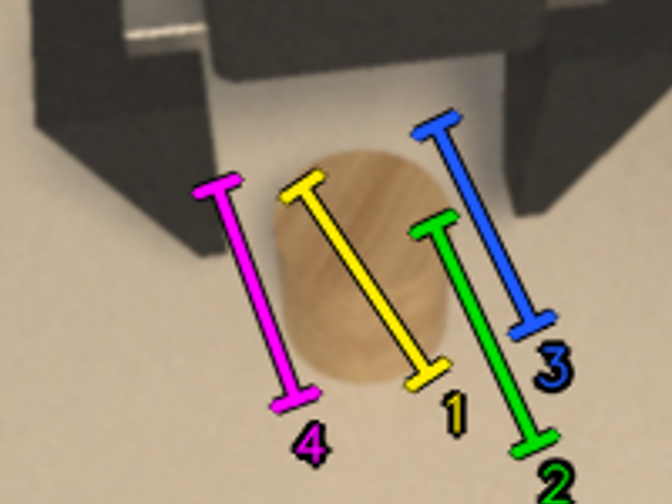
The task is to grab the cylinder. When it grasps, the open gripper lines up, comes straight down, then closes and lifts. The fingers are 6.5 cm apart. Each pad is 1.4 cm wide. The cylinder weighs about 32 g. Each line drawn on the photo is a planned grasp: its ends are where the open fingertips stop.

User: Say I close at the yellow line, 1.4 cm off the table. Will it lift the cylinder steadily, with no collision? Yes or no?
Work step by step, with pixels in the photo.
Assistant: Open fingertips: (302, 186) and (427, 374)
Way in: clear.
The fingers overlap it by 2.6 cm from their tips.
Width at the pads: 4.1 cm
Once gripped, the pads press on it head-on.
Weight: about 32 g
Center of mass: (364, 268), 0.0 cm horizontally from the middle of where it's gripped
The pads can hold that.
Answer: Yes
